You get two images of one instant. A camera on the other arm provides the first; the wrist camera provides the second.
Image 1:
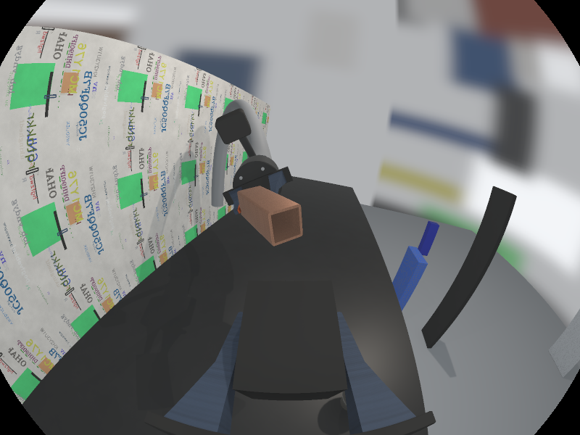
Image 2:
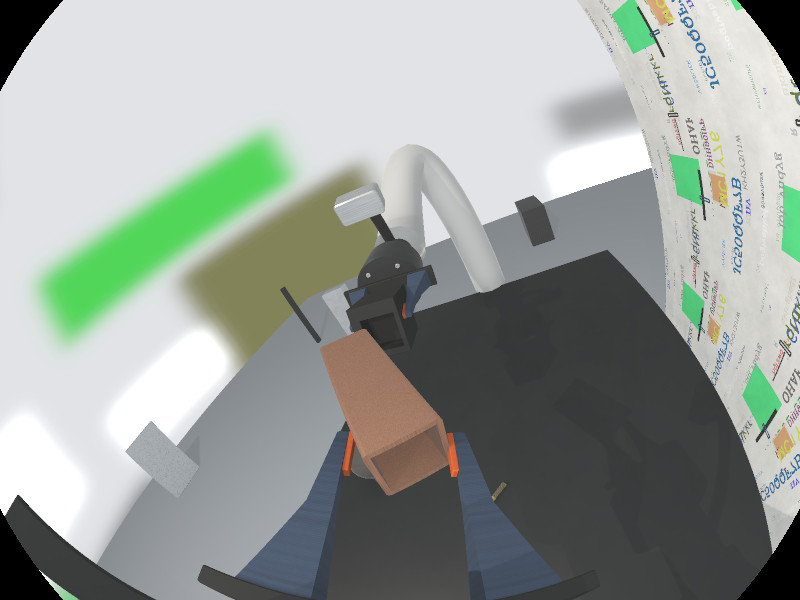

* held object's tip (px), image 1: (286, 225)
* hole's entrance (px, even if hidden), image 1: (285, 306)
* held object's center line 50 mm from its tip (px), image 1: (262, 208)
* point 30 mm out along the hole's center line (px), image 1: (286, 270)
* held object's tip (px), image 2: (351, 358)
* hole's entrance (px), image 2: (381, 333)
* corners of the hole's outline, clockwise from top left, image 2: (359, 321), (393, 312), (404, 345), (371, 353)
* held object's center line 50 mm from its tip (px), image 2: (379, 407)
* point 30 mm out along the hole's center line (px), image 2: (372, 348)
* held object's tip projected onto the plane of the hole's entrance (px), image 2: (378, 321)
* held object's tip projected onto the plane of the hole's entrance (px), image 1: (285, 297)

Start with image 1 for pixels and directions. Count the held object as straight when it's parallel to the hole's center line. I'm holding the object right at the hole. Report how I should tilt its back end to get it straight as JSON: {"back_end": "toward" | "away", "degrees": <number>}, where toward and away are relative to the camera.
{"back_end": "toward", "degrees": 15}

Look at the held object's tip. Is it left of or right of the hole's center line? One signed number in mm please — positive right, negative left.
-0.6

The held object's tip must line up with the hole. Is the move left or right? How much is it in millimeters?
right, 0.6 mm

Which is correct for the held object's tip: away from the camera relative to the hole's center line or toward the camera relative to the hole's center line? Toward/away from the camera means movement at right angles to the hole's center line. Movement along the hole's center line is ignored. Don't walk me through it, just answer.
toward

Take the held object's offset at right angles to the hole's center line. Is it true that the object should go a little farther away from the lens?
Yes

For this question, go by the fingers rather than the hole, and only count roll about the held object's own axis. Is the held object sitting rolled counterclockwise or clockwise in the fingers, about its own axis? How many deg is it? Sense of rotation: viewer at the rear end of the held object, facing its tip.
counterclockwise, 17 degrees

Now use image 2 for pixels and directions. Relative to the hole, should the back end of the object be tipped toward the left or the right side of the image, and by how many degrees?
Toward the left side, 33 degrees

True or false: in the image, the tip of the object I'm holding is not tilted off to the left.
False
